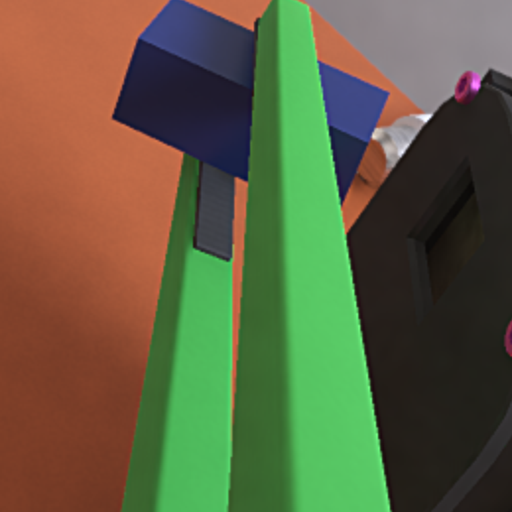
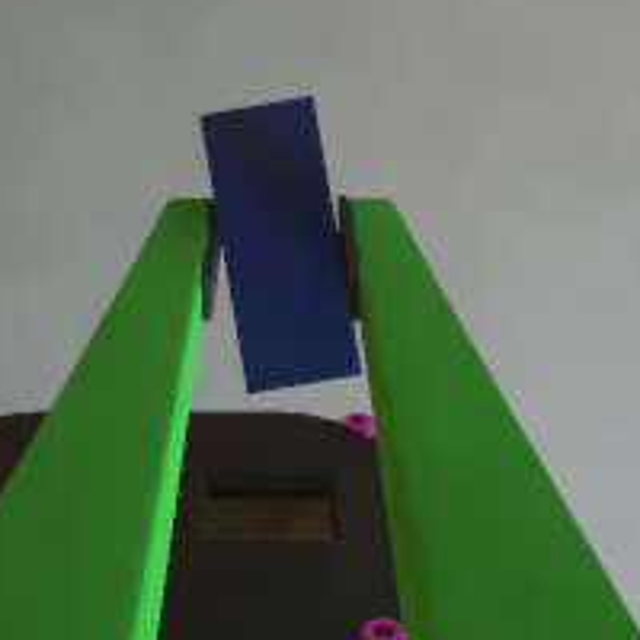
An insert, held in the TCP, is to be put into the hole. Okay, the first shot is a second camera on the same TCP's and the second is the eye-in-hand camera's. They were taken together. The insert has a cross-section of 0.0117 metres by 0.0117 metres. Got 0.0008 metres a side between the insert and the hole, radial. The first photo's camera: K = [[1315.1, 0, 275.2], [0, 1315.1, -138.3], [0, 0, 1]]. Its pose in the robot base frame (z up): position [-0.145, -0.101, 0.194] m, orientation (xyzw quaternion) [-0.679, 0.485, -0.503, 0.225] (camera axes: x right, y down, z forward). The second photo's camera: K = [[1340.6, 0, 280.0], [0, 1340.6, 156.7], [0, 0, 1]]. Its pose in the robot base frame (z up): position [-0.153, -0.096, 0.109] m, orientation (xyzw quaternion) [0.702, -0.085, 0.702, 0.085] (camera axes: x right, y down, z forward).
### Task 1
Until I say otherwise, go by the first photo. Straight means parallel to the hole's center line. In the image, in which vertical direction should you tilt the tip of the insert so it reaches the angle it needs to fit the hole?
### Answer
Up
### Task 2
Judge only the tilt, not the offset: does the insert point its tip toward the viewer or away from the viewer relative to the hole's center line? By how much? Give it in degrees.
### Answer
20° toward
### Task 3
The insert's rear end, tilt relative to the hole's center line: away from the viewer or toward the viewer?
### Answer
away
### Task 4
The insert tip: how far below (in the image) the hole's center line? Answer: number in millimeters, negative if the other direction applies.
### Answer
-5.1
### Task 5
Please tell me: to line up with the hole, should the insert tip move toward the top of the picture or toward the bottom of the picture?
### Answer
down
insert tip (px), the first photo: [362, 156]
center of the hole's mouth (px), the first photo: [443, 238]
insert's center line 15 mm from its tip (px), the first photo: [246, 103]
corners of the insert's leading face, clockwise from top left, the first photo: [390, 92], [368, 143], [334, 223], [357, 168]
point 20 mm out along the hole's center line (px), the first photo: [292, 175]
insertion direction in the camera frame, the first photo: [0.89, 0.42, 0.21]
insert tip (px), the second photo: [305, 377]
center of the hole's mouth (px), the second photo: [267, 502]
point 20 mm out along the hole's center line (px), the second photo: [266, 325]
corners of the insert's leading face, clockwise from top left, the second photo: [252, 379], [358, 361], [362, 374], [247, 394]
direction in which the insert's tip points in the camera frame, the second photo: [0.17, 0.98, -0.04]
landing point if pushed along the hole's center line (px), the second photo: [304, 487]
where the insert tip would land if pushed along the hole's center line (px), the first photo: [457, 196]
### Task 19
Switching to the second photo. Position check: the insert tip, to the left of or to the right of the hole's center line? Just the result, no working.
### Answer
right
